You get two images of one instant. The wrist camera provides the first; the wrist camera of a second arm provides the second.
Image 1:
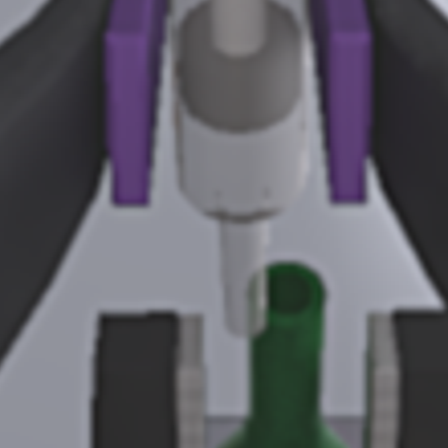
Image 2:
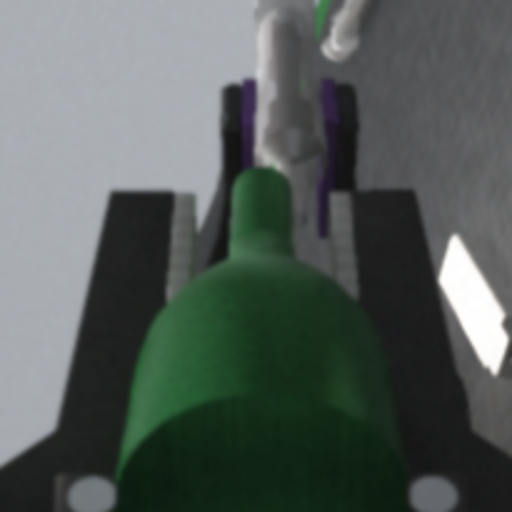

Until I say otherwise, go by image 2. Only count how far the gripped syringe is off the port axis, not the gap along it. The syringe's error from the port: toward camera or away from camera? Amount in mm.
Away from camera, 6.0 mm.

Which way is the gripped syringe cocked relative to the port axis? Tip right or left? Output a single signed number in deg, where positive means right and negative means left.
0

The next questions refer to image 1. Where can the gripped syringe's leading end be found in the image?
(244, 322)

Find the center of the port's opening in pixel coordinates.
(287, 292)

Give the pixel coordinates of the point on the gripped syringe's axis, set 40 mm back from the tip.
(238, 14)

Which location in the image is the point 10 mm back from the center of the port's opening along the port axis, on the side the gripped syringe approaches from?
(288, 227)

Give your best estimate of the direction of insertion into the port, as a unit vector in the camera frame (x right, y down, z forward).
[0.00, 0.78, 0.62]

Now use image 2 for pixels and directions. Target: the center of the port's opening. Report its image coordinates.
(262, 193)

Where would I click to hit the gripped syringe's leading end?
(293, 221)

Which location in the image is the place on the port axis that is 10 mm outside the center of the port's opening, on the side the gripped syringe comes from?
(262, 163)

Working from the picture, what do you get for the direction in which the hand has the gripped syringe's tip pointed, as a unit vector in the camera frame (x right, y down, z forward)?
[-0.04, 0.24, -0.97]

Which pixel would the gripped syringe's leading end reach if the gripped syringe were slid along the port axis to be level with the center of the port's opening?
(294, 233)

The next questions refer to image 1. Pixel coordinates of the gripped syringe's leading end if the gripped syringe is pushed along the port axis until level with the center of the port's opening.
(244, 345)
